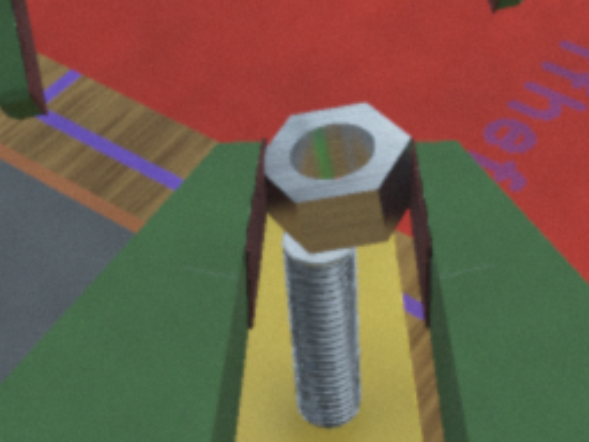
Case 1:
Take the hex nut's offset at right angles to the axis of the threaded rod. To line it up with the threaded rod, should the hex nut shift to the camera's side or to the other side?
the other side
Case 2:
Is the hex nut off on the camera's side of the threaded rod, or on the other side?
the camera's side
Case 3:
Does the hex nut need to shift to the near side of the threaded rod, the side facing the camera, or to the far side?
far
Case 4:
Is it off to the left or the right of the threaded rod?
right
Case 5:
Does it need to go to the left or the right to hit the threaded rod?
left
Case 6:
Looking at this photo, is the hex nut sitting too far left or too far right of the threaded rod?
It's sitting too far right.
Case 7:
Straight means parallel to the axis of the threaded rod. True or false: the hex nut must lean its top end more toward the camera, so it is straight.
True
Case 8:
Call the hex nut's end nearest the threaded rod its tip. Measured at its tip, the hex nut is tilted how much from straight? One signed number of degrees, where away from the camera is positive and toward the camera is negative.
-6°
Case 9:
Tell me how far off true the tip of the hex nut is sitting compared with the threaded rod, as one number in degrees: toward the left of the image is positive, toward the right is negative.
-8°
